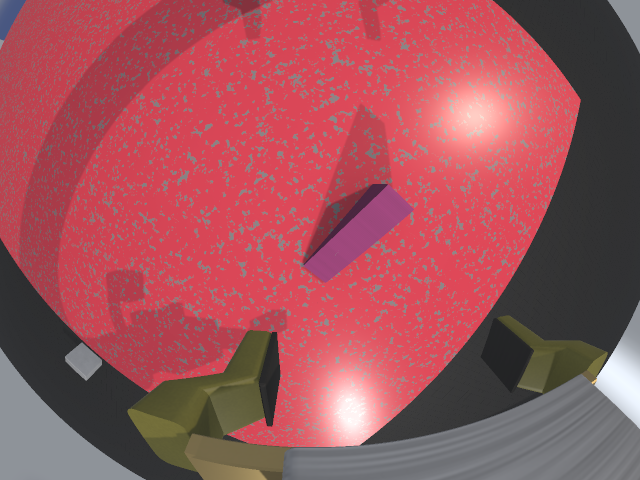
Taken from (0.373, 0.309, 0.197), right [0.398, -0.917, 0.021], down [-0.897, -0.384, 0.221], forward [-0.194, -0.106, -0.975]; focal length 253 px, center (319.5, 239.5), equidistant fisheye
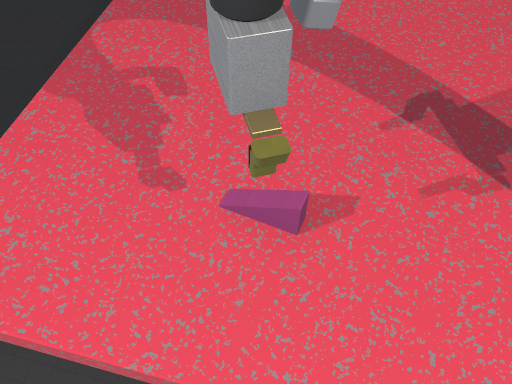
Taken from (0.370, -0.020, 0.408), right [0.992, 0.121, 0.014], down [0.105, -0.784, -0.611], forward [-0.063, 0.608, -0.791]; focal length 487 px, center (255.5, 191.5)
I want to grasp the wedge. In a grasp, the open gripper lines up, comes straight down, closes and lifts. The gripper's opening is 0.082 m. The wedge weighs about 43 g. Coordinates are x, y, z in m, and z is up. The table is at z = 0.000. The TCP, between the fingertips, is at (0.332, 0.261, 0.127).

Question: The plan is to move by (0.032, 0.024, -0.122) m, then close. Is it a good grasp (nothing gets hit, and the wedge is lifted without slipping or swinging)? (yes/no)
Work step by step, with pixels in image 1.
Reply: Open fingertips: (285, 206) and (390, 208)
Their height above the table: 0.005 m
Way in: a finger hits the wedge at (408, 208).
Answer: no
